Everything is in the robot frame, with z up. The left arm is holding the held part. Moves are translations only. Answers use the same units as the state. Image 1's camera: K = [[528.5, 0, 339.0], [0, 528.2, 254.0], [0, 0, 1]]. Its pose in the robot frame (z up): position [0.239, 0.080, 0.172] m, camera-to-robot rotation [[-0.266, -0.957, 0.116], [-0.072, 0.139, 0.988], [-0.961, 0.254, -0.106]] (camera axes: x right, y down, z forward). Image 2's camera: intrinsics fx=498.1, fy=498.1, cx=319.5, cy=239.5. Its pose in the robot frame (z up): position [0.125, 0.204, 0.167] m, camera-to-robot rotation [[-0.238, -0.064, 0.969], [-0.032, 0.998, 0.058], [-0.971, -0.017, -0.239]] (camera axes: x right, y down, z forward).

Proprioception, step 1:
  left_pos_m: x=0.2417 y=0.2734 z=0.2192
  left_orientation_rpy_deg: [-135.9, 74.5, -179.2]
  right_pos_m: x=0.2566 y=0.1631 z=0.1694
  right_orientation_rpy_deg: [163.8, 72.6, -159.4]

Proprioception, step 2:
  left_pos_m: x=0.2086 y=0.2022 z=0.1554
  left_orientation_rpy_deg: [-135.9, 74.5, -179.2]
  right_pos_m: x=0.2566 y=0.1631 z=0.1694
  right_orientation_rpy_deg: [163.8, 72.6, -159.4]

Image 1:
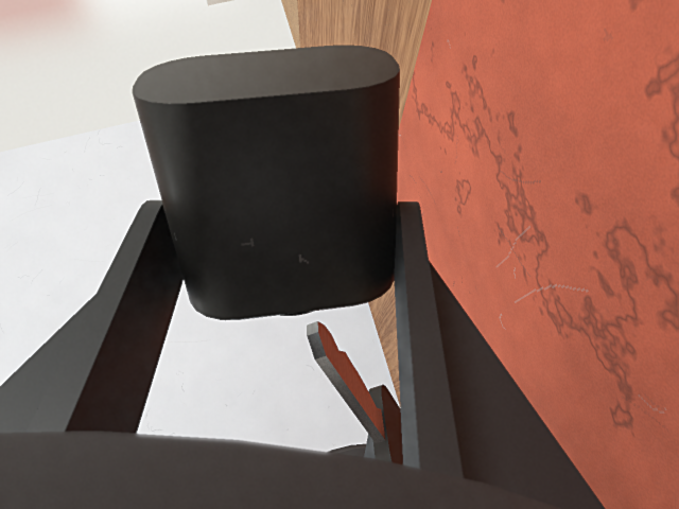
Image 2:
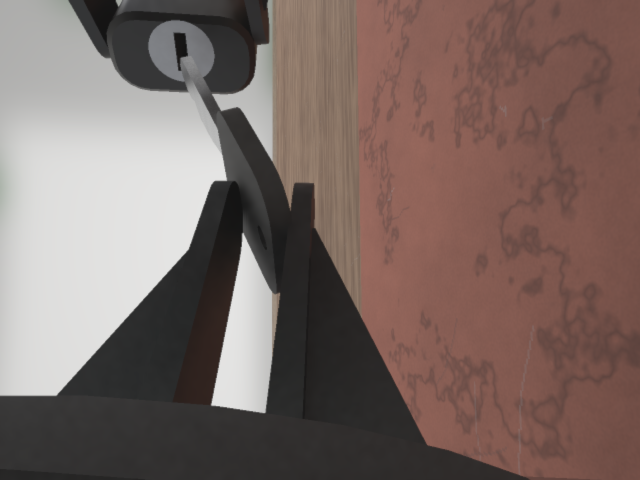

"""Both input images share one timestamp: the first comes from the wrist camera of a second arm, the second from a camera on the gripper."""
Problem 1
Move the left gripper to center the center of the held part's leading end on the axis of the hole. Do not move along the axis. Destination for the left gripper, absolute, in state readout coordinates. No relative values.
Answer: x=0.2096 y=0.2029 z=0.1576
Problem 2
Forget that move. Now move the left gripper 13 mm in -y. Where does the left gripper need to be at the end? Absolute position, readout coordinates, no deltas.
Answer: x=0.2086 y=0.1892 z=0.1554
